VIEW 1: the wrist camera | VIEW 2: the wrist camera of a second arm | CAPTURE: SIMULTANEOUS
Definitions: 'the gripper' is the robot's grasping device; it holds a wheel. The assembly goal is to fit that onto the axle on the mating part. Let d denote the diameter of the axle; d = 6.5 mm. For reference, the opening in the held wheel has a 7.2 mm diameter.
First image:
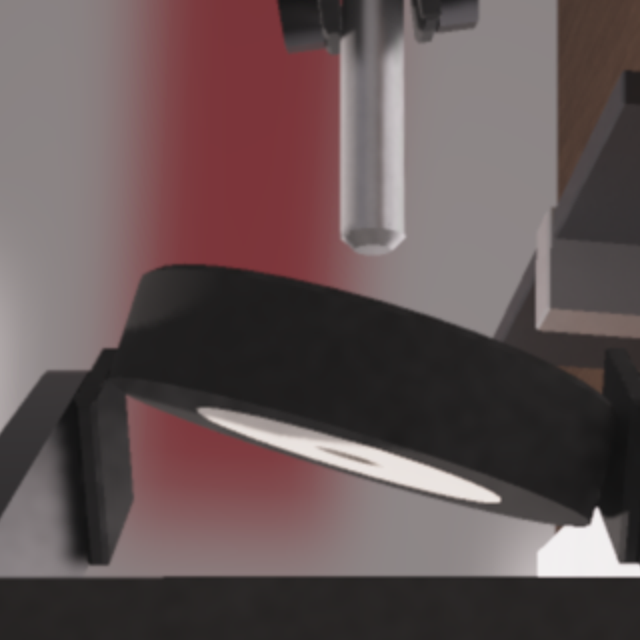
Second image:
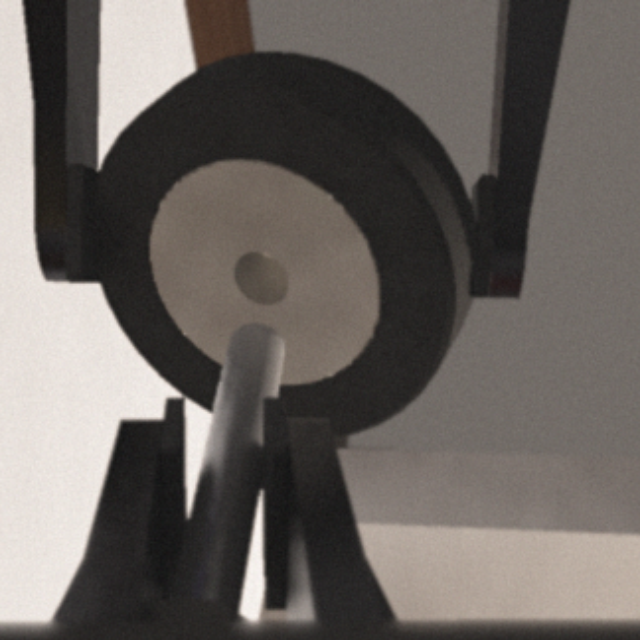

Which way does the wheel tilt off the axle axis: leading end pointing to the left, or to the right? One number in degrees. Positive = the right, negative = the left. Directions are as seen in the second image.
-16.4

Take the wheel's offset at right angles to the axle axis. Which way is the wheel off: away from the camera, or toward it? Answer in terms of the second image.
toward
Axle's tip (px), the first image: [372, 250]
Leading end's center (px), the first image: [380, 350]
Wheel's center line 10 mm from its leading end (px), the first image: [351, 448]
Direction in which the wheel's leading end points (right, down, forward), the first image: [0.28, -0.95, 0.12]
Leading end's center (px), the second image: [261, 278]
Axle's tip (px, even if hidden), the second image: [258, 340]
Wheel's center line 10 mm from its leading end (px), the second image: [291, 242]
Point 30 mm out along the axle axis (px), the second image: [282, 218]
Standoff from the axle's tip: 10.6 mm
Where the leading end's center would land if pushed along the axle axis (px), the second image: [251, 326]
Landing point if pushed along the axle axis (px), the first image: [380, 244]
